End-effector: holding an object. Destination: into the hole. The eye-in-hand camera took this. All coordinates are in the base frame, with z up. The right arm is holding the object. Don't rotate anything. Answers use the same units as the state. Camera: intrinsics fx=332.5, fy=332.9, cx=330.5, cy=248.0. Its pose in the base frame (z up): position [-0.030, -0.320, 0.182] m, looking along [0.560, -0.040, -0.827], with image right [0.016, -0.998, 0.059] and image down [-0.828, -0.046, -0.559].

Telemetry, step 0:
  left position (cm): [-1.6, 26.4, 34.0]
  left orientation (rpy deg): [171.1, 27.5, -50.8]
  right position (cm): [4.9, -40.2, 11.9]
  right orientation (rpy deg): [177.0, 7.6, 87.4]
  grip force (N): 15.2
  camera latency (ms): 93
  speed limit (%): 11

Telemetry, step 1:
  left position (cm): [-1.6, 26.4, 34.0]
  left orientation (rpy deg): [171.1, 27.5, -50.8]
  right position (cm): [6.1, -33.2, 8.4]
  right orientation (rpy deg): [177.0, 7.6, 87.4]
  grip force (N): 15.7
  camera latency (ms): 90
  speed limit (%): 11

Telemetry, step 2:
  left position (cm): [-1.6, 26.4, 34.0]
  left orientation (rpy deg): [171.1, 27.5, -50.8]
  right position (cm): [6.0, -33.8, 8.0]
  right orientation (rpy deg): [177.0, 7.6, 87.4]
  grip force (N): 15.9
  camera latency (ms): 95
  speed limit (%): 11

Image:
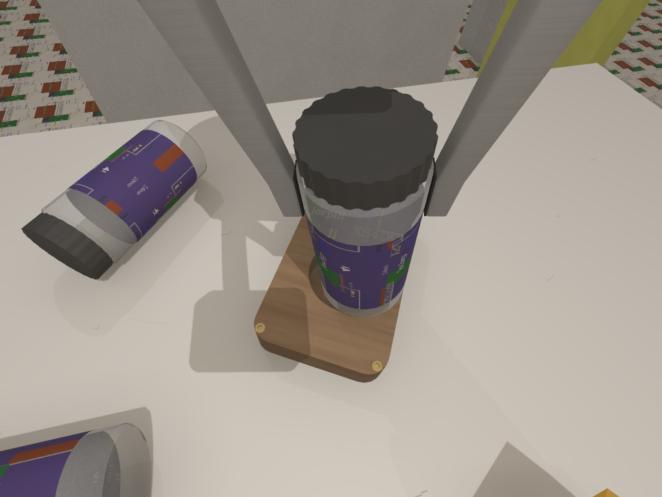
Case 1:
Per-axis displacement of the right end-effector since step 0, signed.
[1.1, 6.4, -3.9]
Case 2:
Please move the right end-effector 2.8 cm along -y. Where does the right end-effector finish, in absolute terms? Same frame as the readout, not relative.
[6.0, -36.6, 8.0]
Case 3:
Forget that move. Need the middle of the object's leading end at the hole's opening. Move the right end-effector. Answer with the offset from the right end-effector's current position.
[0.6, 0.7, -0.5]
